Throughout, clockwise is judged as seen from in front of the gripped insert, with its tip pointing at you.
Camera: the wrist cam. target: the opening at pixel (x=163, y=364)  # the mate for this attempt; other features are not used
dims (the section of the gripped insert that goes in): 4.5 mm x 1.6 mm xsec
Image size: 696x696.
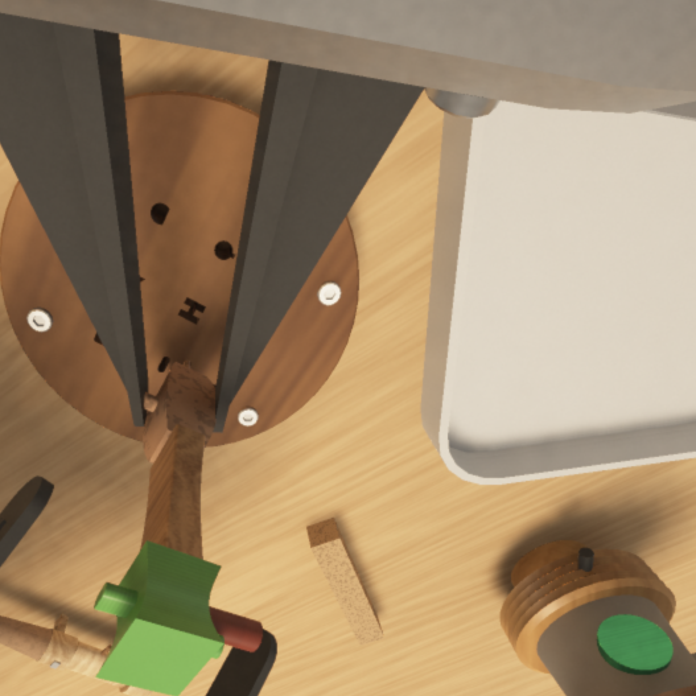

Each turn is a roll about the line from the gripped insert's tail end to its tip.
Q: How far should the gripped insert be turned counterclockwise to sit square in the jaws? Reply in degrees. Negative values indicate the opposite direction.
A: -23
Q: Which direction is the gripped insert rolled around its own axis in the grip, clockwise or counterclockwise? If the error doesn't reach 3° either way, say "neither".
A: counterclockwise
